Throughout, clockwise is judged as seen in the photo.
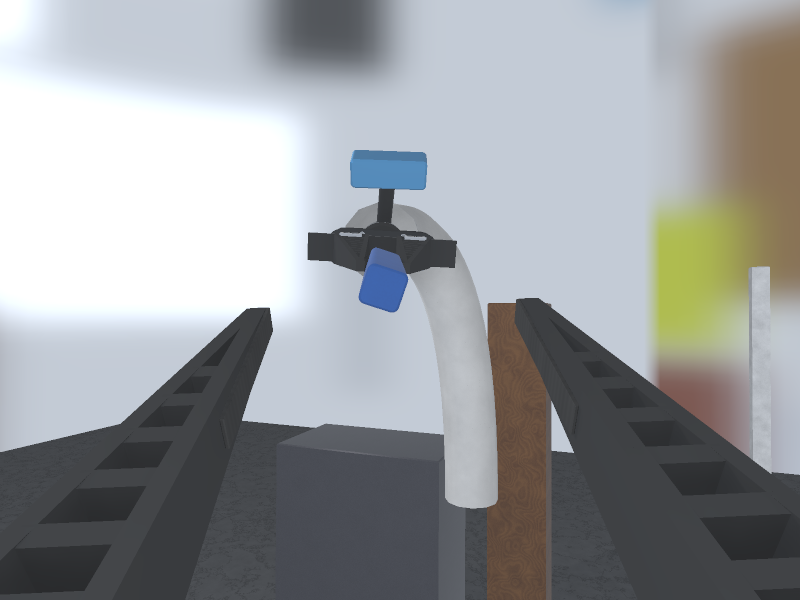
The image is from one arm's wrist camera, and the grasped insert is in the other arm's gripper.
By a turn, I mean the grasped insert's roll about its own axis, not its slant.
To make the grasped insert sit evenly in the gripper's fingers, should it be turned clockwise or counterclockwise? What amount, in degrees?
Counterclockwise, 15 degrees
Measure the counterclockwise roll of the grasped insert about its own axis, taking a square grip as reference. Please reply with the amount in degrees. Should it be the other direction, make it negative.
-15
